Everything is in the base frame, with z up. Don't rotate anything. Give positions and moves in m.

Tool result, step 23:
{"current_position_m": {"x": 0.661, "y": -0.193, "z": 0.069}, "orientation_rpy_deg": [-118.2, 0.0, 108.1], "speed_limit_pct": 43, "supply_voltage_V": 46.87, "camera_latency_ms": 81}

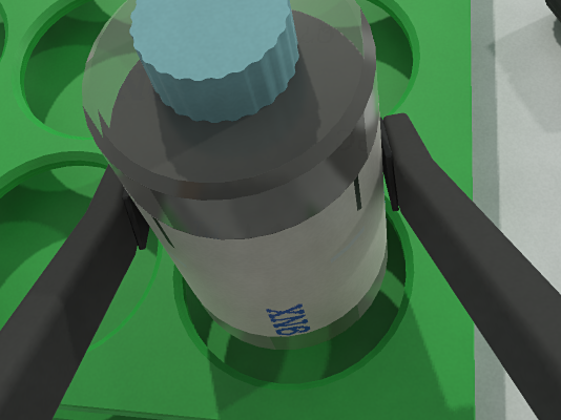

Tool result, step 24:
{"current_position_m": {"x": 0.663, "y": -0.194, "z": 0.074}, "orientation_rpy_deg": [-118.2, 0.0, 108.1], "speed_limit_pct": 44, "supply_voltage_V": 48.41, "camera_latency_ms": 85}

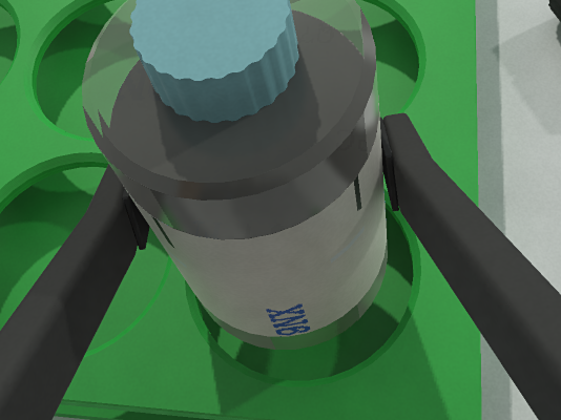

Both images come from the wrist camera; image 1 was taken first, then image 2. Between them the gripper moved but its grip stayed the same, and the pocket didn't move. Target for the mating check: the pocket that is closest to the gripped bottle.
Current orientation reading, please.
[-118.2, 0.0, 108.1]

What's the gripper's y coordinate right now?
-0.194 m
